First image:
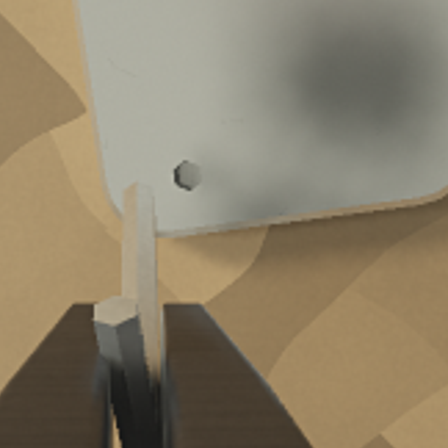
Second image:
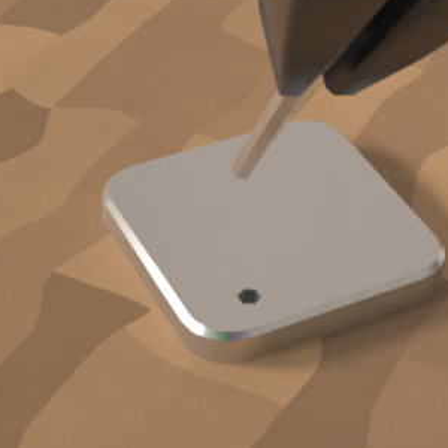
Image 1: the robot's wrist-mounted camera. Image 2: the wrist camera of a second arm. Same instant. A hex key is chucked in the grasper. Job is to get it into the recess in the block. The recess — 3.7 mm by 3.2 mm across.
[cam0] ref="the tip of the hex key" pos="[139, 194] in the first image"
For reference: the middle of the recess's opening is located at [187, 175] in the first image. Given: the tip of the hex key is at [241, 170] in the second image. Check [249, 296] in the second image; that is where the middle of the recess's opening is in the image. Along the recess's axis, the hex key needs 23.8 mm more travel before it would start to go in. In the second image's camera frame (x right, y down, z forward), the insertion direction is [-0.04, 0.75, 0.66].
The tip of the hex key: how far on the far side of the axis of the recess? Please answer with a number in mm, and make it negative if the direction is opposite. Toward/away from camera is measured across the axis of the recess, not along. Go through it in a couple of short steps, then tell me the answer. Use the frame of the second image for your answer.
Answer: Tip at [241, 170], recess at [249, 296]
Gap along the axis ≈ 23.8 mm
Pushed straight in, it lands at [240, 299]
Its miss has a component of 2.8 px toward the camera
Scale that way ≈ 4.61 px/mm
Offset = 2.8 / 4.61 = 0.6 mm
Final answer: -0.6

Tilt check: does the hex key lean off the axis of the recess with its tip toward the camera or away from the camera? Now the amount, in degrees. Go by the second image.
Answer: away, 23 degrees

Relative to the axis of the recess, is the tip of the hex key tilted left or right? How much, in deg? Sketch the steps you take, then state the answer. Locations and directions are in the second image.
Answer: Tip at [241, 170]
10 mm back along its center line: [264, 133]
If it were straight, that would be at [242, 109]
The difference has a component of 22.7 px right
At about 7.69 px/mm, that's 22.7 / 7.69 = 3.0 mm
Its back end leans asin(3.0 / 10) = 17° that way, so its tip points left
Final answer: left, 17 degrees

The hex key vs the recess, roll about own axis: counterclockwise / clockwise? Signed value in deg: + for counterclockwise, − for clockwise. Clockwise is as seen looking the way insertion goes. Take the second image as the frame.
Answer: -3
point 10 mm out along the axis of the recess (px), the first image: [174, 182]
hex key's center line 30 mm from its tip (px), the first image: [141, 400]
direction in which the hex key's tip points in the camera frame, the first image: [0.00, -0.61, 0.79]
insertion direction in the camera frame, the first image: [0.18, -0.20, 0.96]
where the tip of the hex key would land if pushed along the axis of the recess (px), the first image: [175, 177]
